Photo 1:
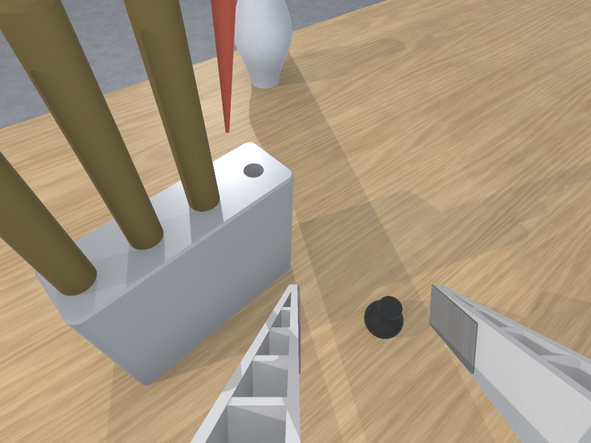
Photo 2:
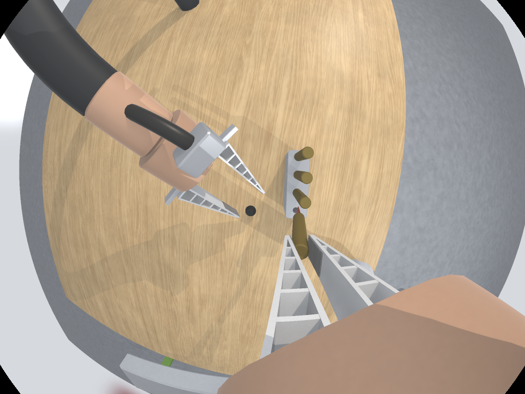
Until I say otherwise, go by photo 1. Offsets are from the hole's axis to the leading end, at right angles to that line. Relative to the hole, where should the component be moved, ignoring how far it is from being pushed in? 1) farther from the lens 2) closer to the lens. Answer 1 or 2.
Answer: 1

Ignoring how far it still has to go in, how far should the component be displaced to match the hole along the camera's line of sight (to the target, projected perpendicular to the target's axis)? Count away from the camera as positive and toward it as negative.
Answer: +5.9 mm

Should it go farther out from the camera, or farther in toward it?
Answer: Farther out from the camera, 5.9 mm.

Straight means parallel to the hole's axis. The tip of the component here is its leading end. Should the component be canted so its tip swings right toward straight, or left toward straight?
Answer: Right

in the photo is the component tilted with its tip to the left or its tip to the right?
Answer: left

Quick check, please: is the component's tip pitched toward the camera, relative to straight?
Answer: No

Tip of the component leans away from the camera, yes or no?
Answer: Yes

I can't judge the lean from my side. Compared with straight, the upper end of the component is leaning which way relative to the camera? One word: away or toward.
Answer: toward

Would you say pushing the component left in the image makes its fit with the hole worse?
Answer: Yes

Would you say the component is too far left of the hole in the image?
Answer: Yes
